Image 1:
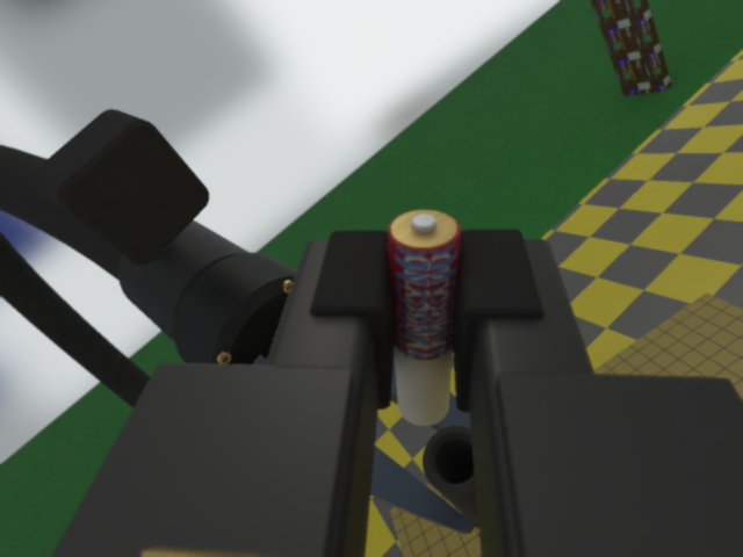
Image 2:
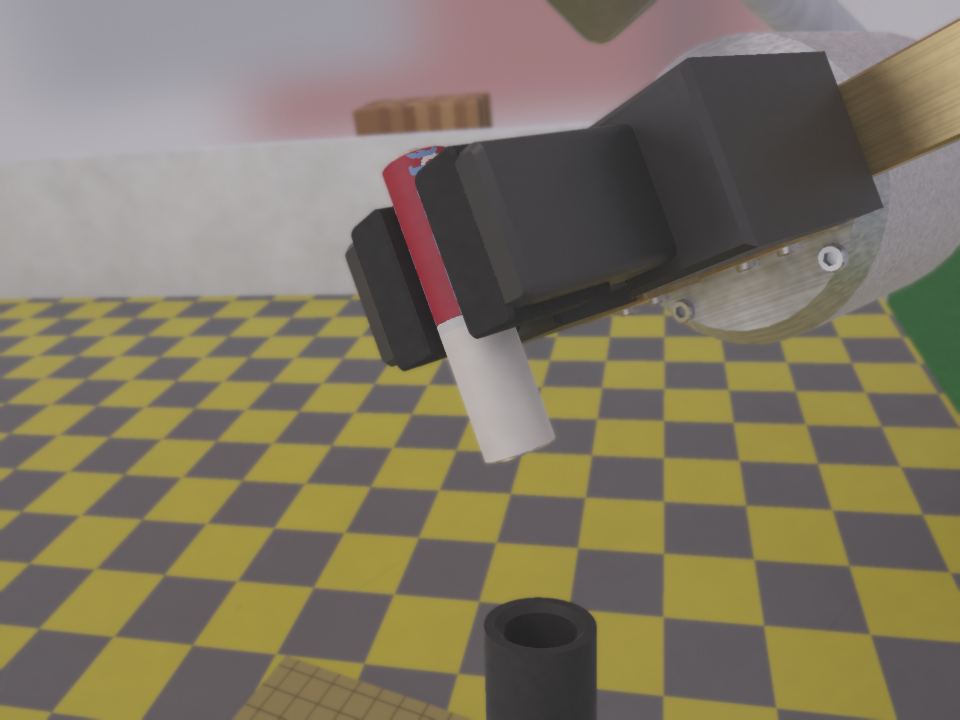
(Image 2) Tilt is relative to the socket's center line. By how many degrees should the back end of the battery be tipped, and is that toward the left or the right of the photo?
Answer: 19°, toward the right.
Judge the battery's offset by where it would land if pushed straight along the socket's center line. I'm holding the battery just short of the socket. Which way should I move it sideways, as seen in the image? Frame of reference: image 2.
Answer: Right.
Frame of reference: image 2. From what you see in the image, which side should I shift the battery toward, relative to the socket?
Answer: The right
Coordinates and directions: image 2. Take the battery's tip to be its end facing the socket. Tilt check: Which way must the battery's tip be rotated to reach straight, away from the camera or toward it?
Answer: The tip must be rotated 10° away from the camera.
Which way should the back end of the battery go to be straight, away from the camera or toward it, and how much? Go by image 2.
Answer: Toward the camera, 10 degrees.
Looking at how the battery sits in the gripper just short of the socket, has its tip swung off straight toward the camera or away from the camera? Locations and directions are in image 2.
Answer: Its tip has swung 10° toward the camera.
